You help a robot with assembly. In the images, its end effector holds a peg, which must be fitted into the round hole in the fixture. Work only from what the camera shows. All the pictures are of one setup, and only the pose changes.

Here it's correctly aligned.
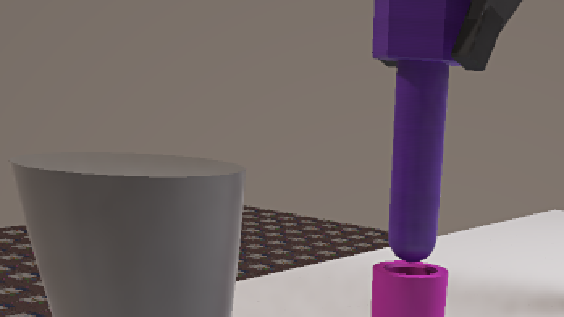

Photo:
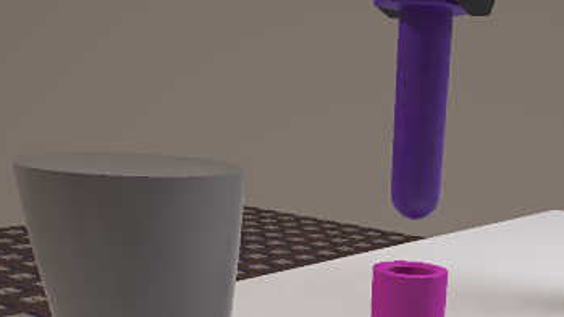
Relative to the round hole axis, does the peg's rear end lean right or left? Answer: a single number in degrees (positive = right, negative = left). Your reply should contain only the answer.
0

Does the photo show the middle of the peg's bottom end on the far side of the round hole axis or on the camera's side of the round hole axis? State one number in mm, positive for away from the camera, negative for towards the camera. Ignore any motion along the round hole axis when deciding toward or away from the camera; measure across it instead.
0

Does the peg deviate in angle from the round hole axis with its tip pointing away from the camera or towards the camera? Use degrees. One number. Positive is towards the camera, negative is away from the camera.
0
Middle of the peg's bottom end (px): (413, 219)
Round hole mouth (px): (410, 268)

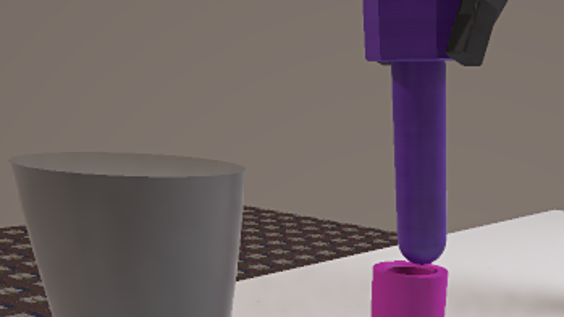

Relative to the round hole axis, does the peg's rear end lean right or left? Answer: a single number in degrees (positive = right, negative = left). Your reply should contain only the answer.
-5

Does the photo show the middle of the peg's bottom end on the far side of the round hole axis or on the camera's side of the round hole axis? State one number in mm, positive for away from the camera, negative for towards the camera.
-3

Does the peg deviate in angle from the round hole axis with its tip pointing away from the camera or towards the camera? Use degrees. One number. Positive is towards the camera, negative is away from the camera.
-3
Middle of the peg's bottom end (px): (422, 263)
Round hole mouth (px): (410, 268)

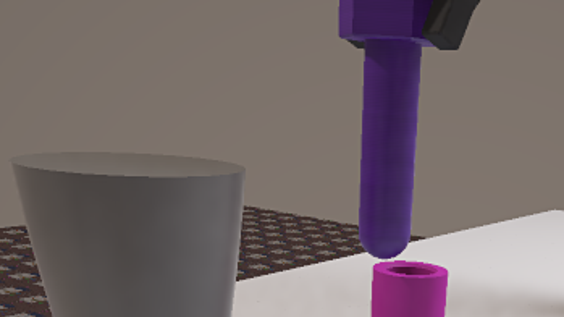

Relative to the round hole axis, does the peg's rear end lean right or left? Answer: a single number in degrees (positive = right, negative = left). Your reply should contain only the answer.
0

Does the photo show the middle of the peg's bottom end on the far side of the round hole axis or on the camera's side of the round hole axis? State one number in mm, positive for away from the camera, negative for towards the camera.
-14

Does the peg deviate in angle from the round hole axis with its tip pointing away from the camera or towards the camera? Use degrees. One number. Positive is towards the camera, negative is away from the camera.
0
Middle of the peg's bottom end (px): (383, 258)
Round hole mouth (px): (410, 268)

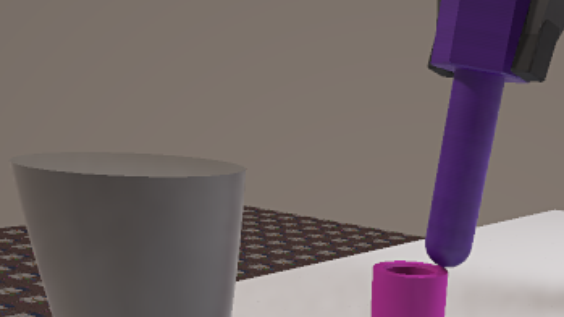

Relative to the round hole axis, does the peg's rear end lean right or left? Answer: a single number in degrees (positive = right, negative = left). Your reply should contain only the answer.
6

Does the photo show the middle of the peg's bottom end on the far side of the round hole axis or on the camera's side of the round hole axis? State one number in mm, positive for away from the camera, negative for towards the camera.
3

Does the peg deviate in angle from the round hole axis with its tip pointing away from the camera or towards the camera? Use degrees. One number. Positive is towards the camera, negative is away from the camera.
2
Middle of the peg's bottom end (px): (444, 266)
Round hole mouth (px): (410, 268)

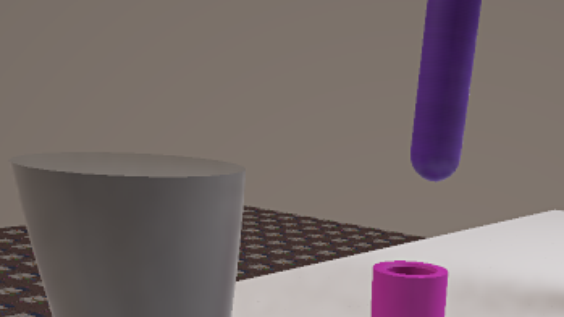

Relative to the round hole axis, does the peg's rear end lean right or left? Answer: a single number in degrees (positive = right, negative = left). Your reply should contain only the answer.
3

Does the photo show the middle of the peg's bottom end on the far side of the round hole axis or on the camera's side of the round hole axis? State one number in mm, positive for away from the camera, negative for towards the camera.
0

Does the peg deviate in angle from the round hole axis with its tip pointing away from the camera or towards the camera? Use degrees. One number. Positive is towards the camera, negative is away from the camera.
3
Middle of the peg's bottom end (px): (432, 181)
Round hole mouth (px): (410, 268)

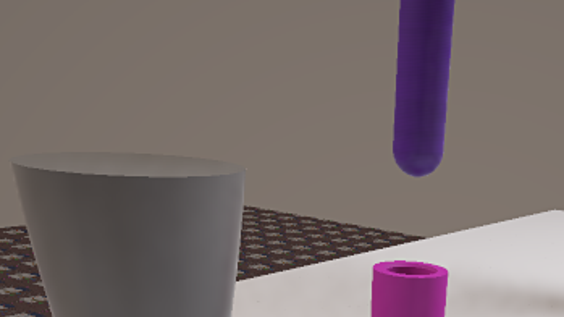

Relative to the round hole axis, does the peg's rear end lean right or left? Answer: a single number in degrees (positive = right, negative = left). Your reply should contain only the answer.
0

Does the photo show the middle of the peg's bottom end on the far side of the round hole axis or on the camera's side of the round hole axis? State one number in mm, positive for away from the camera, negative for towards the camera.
0

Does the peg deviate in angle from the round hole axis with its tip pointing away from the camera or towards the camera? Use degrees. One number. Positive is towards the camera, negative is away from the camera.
0
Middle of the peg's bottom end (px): (416, 176)
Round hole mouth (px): (410, 268)

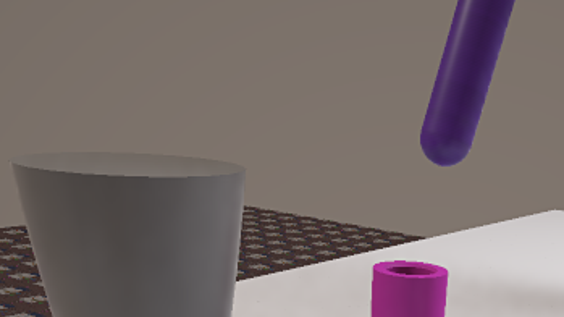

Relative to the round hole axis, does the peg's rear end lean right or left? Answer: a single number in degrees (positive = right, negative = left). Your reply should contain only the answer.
13

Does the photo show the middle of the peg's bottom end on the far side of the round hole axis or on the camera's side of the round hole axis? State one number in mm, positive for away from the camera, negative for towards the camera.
-8

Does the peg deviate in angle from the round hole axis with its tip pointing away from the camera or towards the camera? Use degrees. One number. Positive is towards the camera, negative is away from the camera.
11
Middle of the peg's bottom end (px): (438, 164)
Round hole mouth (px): (410, 268)
